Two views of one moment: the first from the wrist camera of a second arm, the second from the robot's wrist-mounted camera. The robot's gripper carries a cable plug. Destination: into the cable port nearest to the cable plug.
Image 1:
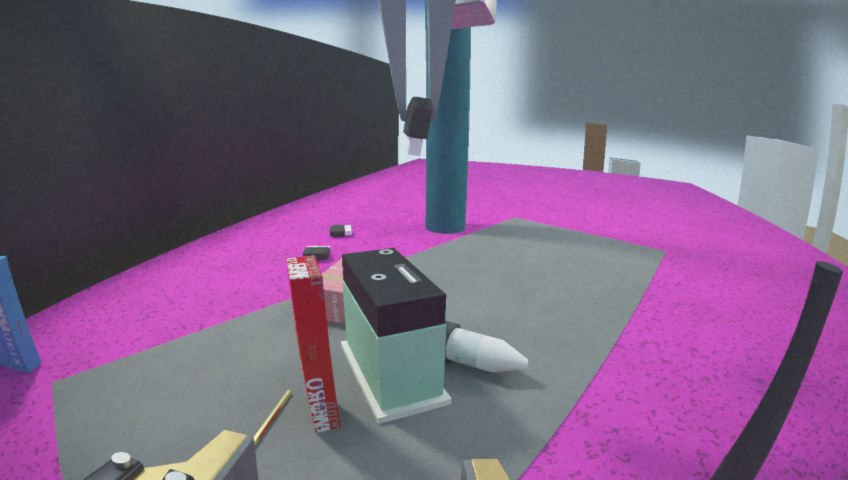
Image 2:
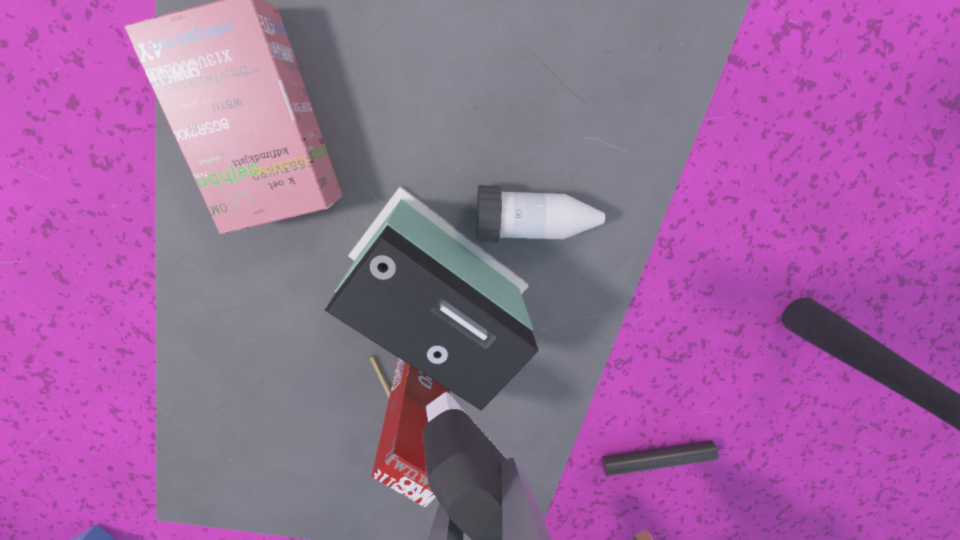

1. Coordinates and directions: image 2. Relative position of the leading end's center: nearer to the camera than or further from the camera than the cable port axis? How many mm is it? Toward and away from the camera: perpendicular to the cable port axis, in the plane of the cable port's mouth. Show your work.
Image 2: leading end at (468, 434), cable port at (464, 324)
Image 1: leading end at (411, 152), cable port at (407, 272)
Let g be the gap along the axis, d the offset away from image 2's camera, and s the offset to the right in image 2
s ≈ 0.1 mm
In image 2 it looks 29.4 mm out along the axis: 0.45 g + 0.89 d = 29.4
In image 1 it looks 68.5 mm out along the axis: 0.92 g - 0.34 d - 0.18 s = 68.5
Solving: g = 73.0 mm, d = -3.9 mm
Answer: 3.9 mm nearer
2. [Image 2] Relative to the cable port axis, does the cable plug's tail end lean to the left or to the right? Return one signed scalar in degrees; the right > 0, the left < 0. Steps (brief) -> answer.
Leading end at (468, 434)
30 mm back along its center line: (493, 525)
If it were straight, that would be at (472, 534)
The difference has a component of 21.6 px to the right
At about 4.87 px/mm, that's 21.6 / 4.87 = 4.4 mm
Its tail end leans asin(4.4 / 30) = 8° that way, so its leading end points to the left
Answer: 8
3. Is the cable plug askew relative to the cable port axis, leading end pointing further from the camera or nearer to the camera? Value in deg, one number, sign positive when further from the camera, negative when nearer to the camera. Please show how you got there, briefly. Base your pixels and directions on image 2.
Leading end at (468, 434)
30 mm back along its center line: (493, 525)
If it were straight, that would be at (472, 534)
The difference has a component of 6.3 px nearer to the camera
At about 3.55 px/mm, that's 6.3 / 3.55 = 1.8 mm
Its tail end leans asin(1.8 / 30) = 3° that way, so its leading end points further from the camera
Answer: 3
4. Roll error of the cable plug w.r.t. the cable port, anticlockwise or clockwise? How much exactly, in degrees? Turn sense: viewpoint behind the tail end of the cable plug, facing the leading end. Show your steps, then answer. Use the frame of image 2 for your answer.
Across its leading end, its midline runs from (458, 442) to (479, 427)
Matched to the cable port, that would run from (460, 444) to (476, 425)
So it's rolled about 17° clockwise
Answer: 17° clockwise
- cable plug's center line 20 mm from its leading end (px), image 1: (417, 118)
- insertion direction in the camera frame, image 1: [-0.02, 0.95, 0.30]
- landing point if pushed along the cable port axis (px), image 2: (464, 315)
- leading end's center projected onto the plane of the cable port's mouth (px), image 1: (410, 270)
